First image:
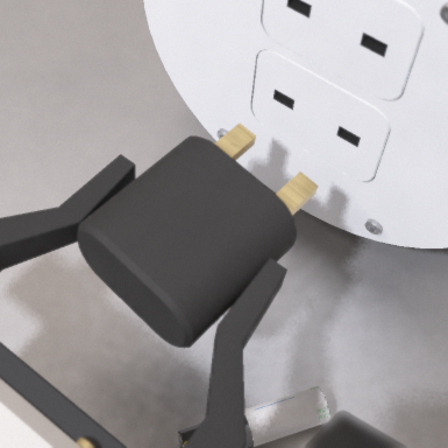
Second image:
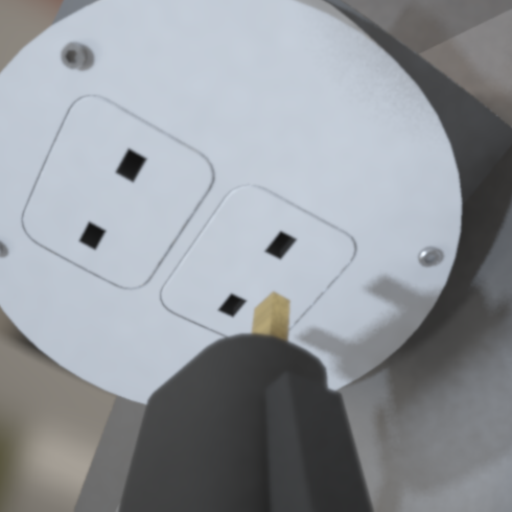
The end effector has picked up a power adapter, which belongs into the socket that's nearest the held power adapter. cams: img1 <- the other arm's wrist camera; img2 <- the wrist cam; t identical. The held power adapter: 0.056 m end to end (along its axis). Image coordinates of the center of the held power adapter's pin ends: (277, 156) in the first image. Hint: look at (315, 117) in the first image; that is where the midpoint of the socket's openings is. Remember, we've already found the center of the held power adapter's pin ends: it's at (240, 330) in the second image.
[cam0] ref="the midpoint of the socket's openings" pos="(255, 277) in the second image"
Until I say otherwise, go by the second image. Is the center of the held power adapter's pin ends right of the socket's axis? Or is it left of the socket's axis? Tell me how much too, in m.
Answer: 0.003 m left
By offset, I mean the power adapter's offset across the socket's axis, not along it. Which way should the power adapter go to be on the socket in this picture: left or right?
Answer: right
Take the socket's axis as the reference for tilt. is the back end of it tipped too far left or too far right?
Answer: left
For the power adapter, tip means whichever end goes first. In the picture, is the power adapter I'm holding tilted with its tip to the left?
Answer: No
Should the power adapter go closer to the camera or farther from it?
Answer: Farther
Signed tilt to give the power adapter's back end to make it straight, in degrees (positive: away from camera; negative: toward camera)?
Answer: -4°
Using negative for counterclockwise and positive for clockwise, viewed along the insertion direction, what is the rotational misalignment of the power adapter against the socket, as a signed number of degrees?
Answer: +3°
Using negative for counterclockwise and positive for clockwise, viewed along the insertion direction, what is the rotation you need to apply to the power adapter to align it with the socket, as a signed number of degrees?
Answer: -3°
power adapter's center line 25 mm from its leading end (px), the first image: (216, 211)
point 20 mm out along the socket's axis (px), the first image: (277, 163)
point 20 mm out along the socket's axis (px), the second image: (256, 335)
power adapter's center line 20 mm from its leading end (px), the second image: (229, 411)
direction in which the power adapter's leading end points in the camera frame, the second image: [0.06, -0.45, 0.89]
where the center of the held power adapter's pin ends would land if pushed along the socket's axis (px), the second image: (241, 269)
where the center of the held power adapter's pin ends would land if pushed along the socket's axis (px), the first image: (317, 109)
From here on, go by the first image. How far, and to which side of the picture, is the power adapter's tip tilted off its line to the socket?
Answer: 7° to the right
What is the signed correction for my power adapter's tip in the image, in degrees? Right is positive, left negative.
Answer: -7°
